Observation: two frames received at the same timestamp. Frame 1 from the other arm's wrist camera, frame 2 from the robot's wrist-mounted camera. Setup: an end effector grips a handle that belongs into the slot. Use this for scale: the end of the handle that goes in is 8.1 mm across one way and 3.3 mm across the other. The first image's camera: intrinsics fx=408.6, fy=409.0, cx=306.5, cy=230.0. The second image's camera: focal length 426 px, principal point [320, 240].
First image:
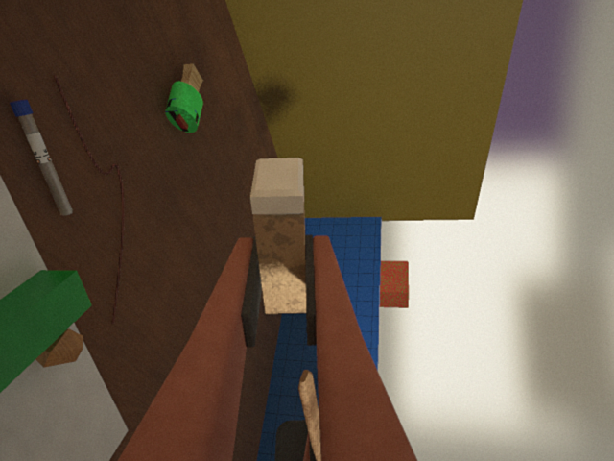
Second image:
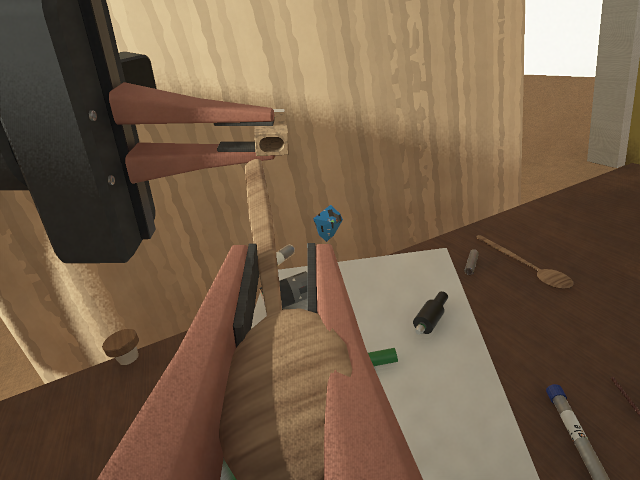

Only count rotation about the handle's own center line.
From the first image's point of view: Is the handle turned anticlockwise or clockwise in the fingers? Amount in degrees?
Clockwise, 22.4°
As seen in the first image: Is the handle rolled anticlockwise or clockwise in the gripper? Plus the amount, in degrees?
Clockwise, 22.4°
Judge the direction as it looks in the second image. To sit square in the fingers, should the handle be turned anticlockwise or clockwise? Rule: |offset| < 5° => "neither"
Clockwise
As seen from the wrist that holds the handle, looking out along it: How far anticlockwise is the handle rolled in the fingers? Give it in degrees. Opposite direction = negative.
+22.4
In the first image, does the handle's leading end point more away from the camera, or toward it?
Toward
